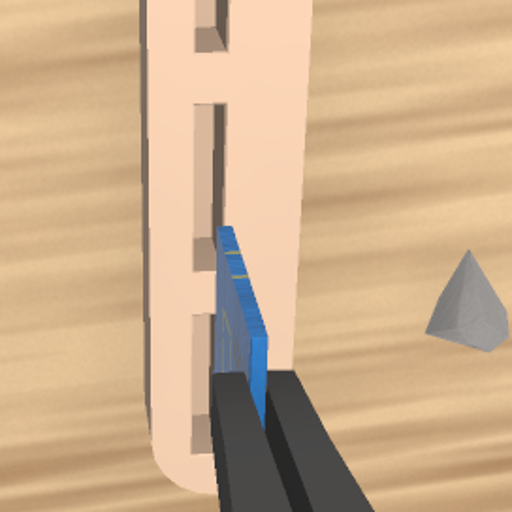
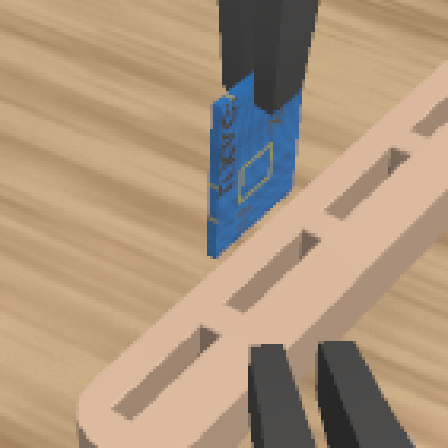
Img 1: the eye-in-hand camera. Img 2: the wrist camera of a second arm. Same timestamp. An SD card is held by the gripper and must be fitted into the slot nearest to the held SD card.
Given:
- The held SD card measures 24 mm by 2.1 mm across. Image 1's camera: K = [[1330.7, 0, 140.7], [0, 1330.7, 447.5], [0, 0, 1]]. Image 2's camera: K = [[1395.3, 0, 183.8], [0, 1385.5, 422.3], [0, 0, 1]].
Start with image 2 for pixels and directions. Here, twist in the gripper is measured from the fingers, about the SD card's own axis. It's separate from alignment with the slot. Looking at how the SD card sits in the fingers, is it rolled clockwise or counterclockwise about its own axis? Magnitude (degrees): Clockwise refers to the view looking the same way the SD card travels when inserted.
0 deg

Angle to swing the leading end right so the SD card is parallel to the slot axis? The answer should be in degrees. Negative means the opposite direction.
0

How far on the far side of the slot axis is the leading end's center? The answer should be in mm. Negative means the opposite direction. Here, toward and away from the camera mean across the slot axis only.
-7.9

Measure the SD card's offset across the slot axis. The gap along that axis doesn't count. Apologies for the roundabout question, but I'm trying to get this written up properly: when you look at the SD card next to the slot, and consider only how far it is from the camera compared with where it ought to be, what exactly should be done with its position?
Move it farther from the camera

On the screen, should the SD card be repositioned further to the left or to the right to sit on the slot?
It should be repositioned further to the right.

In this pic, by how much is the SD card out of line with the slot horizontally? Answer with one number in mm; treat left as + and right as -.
+5.1 mm
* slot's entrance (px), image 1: x=208, y=191
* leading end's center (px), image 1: x=222, y=304
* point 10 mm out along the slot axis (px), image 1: x=217, y=218
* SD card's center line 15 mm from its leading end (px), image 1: x=237, y=356
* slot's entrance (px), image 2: x=273, y=269
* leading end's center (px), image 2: x=250, y=221
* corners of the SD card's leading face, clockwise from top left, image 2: x=205, y=255, x=283, y=185, x=292, y=190, x=215, y=259
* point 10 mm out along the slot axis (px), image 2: x=277, y=230
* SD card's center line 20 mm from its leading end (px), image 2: x=256, y=131
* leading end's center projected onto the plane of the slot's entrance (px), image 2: x=244, y=295
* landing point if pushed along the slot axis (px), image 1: x=206, y=249

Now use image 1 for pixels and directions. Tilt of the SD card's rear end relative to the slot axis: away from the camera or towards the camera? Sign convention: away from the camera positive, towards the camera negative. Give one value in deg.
0

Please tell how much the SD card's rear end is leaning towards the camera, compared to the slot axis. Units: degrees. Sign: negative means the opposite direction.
0
